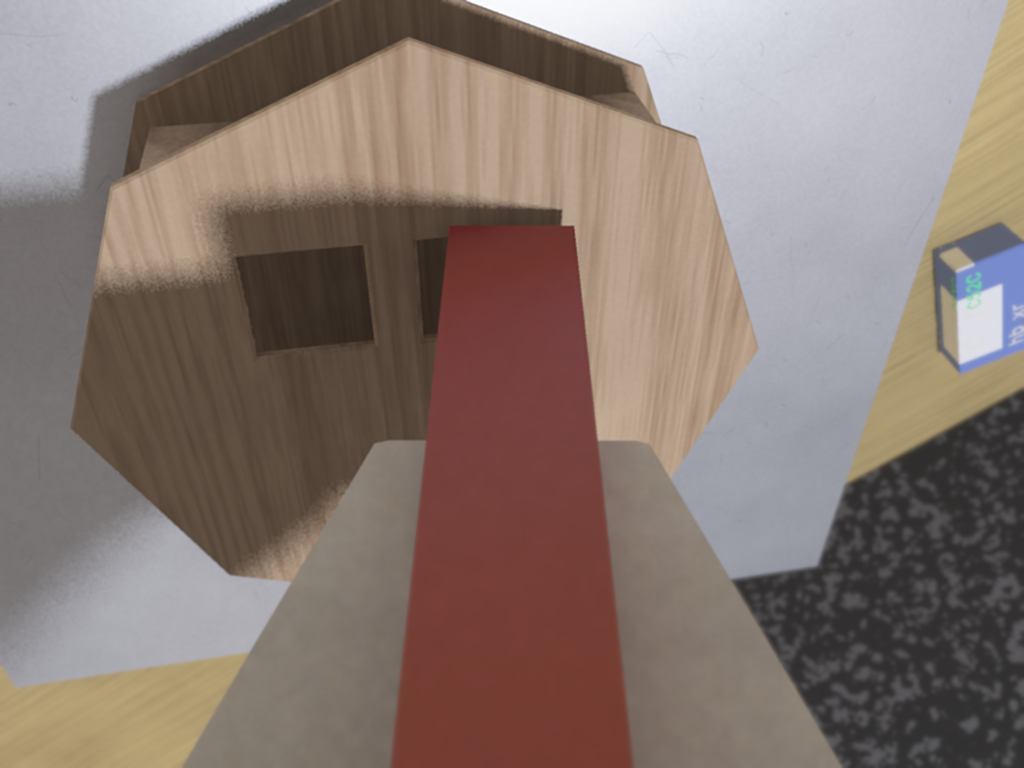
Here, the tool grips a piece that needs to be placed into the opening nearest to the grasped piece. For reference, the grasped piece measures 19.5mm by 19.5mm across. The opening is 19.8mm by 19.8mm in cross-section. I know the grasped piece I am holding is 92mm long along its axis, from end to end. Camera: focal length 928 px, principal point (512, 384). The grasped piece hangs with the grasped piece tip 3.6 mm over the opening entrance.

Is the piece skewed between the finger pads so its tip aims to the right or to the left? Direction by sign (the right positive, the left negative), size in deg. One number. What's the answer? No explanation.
0.0
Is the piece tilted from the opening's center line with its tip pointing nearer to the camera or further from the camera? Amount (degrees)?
Further, 4.5°
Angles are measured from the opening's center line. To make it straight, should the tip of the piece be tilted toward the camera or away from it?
The tip should be tilted 4.5° toward the camera.
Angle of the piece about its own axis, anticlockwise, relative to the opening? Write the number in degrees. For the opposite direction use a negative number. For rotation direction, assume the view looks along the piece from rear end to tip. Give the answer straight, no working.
0.0
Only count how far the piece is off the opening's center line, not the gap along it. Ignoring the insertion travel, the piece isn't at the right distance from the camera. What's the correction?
Move it farther from the camera.
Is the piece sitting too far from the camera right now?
No
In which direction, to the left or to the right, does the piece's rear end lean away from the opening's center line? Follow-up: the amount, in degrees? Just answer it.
Left, 9.7°
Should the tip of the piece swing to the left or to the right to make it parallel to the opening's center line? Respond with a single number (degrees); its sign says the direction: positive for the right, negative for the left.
-9.7
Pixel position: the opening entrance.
(479, 287)
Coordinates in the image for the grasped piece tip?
(512, 279)
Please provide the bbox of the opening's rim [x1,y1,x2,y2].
[416, 230, 538, 340]
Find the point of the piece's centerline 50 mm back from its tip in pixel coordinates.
(512, 499)
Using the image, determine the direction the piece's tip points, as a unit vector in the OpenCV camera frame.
[0.00, -0.62, 0.79]
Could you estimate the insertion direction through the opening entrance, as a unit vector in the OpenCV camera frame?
[-0.18, -0.64, 0.75]
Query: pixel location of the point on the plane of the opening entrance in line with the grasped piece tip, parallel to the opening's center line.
(508, 267)
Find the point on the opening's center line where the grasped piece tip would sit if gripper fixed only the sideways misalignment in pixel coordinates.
(482, 299)
